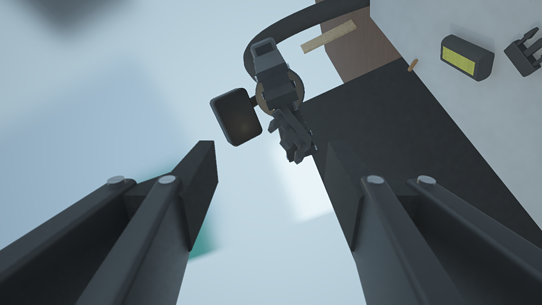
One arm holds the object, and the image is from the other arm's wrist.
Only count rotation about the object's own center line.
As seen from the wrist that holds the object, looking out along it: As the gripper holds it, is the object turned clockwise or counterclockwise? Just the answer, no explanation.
clockwise
